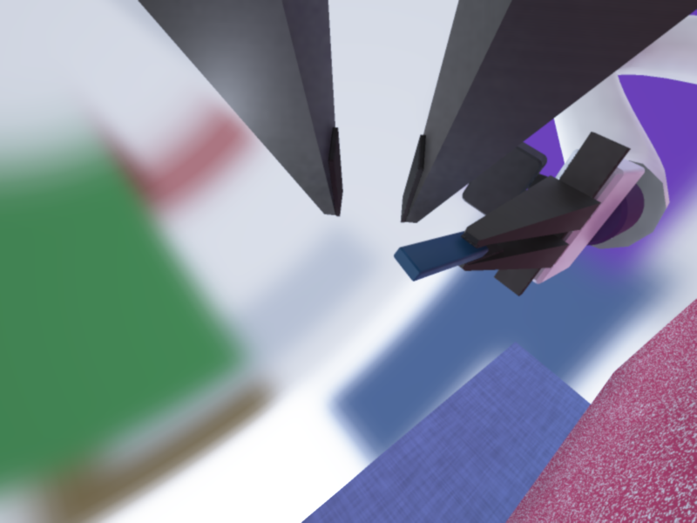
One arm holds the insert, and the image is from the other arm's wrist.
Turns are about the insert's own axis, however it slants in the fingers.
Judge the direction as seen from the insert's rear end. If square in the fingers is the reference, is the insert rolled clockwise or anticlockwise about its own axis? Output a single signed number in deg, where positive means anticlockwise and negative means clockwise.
12
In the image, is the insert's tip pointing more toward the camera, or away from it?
toward
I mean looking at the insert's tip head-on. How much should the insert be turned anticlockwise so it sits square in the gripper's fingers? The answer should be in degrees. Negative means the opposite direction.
12
